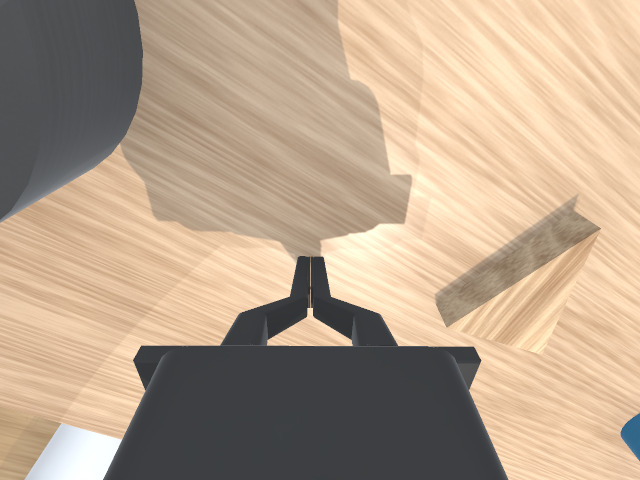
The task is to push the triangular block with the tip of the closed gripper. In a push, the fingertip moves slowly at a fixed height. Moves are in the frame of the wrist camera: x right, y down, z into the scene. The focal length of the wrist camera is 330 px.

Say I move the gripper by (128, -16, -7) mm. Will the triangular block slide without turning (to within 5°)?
No

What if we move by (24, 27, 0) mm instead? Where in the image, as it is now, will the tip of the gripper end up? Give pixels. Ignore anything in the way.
(365, 329)

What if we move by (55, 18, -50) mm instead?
(496, 343)

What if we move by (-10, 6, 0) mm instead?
(287, 280)
